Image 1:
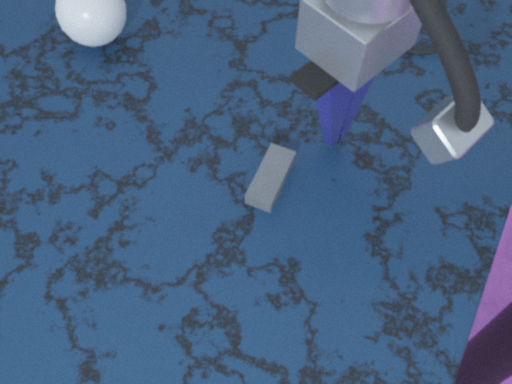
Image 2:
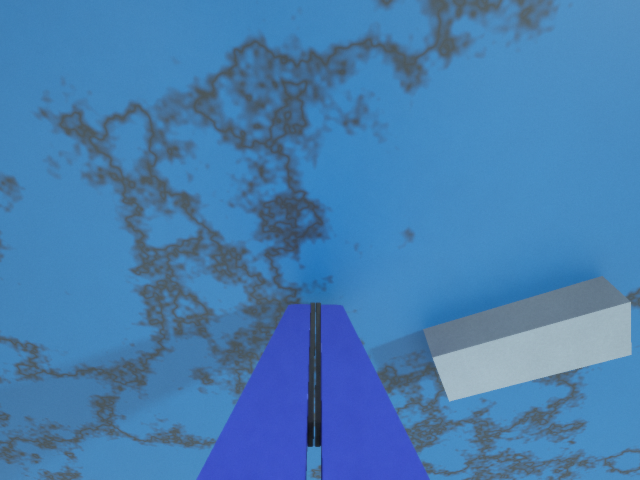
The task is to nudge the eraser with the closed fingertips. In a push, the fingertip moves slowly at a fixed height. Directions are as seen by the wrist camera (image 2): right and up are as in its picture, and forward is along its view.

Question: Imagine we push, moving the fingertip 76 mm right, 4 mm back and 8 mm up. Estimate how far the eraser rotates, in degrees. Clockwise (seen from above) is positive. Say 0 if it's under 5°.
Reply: 9

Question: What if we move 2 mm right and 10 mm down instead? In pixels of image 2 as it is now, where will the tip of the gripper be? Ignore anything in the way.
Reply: [322, 351]

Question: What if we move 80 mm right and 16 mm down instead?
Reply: [605, 371]
